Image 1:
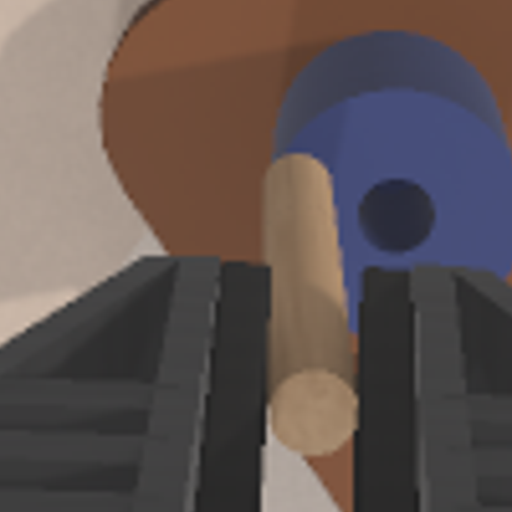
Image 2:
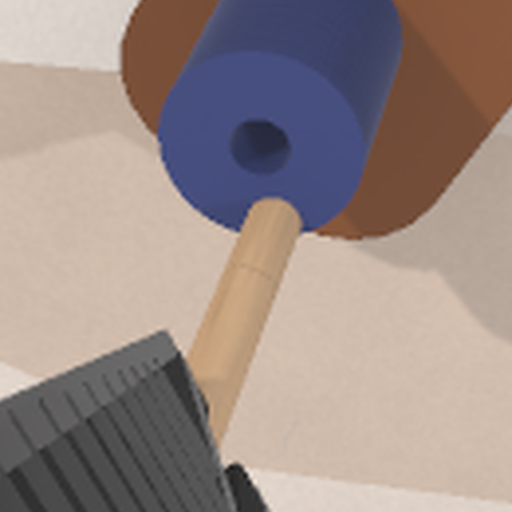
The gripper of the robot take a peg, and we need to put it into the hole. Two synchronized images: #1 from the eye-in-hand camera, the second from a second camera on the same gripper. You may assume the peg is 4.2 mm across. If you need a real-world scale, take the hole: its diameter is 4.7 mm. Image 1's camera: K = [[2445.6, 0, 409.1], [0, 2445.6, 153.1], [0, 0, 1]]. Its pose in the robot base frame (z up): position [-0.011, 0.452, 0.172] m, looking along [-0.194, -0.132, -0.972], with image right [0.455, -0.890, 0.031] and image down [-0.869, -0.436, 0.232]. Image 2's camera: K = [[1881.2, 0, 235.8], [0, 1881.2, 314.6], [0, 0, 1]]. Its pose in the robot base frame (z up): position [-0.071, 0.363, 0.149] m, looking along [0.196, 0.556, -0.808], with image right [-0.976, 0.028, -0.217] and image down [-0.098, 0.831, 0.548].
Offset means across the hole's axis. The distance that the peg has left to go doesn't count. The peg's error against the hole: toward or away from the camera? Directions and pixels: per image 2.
Away
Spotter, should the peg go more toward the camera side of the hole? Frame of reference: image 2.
Yes
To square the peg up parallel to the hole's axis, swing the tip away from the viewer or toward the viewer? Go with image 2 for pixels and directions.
toward
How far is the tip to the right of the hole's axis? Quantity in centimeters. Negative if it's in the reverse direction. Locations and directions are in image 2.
0.32
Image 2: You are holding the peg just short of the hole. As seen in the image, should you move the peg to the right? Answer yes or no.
No
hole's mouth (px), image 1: [396, 216]
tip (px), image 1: [297, 187]
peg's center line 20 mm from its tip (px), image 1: [304, 292]
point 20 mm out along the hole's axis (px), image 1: [405, 312]
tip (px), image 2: [274, 222]
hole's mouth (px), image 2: [260, 147]
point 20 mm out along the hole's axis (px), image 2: [197, 290]
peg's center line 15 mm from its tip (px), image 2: [234, 322]
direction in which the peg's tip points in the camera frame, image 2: [0.20, -0.51, 0.84]
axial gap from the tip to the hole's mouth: 0.03 cm
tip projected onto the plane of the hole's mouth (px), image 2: [274, 220]
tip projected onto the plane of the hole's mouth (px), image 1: [297, 186]
